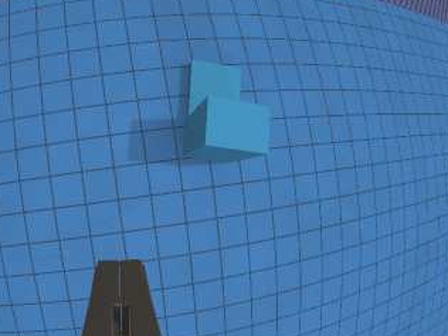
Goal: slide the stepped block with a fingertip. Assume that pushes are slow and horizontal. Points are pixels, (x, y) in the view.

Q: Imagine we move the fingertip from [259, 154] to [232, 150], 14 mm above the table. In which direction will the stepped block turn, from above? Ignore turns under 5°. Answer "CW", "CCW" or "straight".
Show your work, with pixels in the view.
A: In the view, it goes mostly left.
The center of mass is at [220, 124]. Projected to the push's height, it's at [214, 128].
The push's line passes below the center of mass.
Pushing left, below the center of mass, turns it clockwise.
Answer: CW
